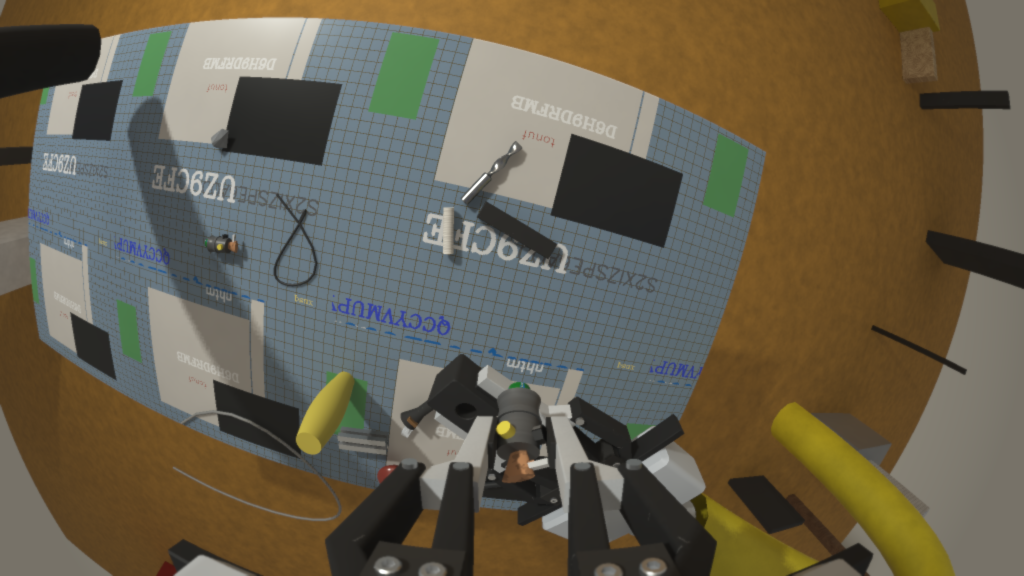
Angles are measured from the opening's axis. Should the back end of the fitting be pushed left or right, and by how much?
Left, 3°
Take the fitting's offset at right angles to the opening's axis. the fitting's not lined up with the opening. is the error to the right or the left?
to the right
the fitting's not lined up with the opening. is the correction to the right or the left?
to the left
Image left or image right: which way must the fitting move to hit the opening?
Image left
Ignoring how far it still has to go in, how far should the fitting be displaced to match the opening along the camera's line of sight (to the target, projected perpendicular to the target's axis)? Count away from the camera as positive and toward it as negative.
+24.3 mm
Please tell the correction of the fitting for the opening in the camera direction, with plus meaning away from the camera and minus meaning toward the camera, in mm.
+24.3 mm
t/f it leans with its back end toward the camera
false
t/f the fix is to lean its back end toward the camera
true
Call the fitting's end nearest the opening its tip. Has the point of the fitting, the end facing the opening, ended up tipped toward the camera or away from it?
Toward the camera
